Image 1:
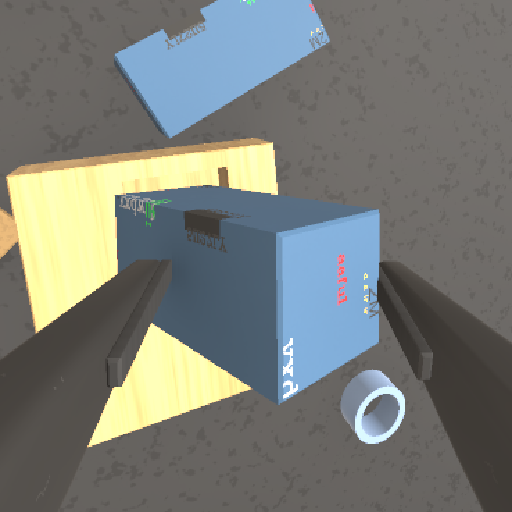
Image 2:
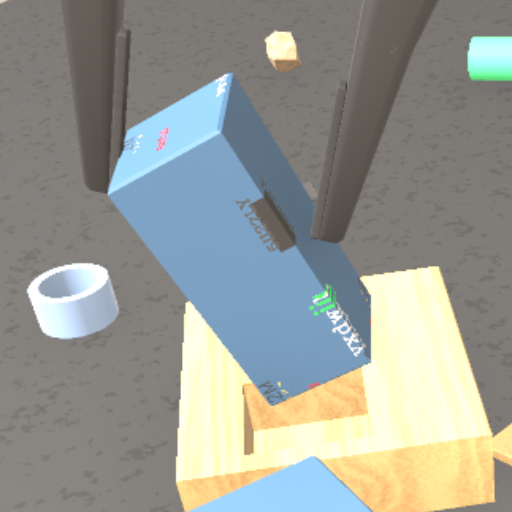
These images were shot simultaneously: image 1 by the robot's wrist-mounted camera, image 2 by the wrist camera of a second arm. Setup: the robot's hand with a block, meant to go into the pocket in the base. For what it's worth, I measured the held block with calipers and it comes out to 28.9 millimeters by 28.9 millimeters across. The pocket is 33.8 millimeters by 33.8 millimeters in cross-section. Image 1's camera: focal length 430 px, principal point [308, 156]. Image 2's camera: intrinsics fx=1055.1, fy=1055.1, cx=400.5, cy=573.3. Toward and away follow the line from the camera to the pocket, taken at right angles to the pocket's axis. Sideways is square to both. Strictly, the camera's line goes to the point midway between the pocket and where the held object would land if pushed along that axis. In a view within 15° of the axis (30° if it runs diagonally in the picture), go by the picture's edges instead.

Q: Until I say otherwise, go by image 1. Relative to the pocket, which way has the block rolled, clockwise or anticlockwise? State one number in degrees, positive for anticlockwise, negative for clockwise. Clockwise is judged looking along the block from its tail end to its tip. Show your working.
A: Across its tip, its midline runs from [164, 191] to [166, 284]
Matched to the pocket, that would run from [159, 192] to [171, 282]
So it's rolled about 7° clockwise
Final answer: -7
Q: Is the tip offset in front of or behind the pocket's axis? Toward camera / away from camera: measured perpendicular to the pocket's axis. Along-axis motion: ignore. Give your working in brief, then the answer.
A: Image 1: tip at [165, 238], pocket at [182, 222]
Image 2: tip at [323, 351], pocket at [305, 409]
Let g be the gap along the axis, d the offset away from image 1's camera, and s the offset to the right in image 1
s ≈ -6.6 mm
In image 1 it looks 1.6 mm out along the axis: 0.3 g + 0.95 d + 0.07 s = 1.6
In image 2 it looks 13.6 mm out along the axis: 0.83 g + 0.54 d - 0.12 s = 13.6
Solving: g = 17.6 mm, d = -3.4 mm
Final answer: in front
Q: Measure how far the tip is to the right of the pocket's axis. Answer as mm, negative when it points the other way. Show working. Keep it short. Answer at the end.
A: Tip at [165, 238], pocket at [182, 222]
Gap along the axis ≈ 17.6 mm
Pushed straight in, it lands at [159, 222]
Its miss has a component of 20.8 px to the left
Scale that way ≈ 3.18 px/mm
Offset = 20.8 / 3.18 = 6.5 mm
Final answer: -6.5
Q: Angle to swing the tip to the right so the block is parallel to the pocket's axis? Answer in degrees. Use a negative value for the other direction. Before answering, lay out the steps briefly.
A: Tip at [165, 238]
50 mm back along its center line: [280, 277]
If it were straight, that would be at [194, 316]
The difference has a component of 96.7 px to the right
At about 5.19 px/mm, that's 96.7 / 5.19 = 18.6 mm
Its tail end leans asin(18.6 / 50) = 22° that way, so its tip points to the left
Final answer: 22
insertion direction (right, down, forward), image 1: [-0.41, -0.12, 0.90]
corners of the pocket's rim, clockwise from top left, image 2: [242, 384], [361, 366], [373, 436], [244, 455]
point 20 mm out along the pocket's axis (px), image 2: [293, 344]
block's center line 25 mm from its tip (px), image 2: [270, 276]
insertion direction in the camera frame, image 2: [0.09, 0.72, 0.69]
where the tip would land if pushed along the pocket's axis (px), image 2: [332, 408]
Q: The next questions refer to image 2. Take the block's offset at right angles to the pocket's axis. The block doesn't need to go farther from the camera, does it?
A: Yes, it does.
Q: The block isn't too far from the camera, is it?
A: No, it isn't.
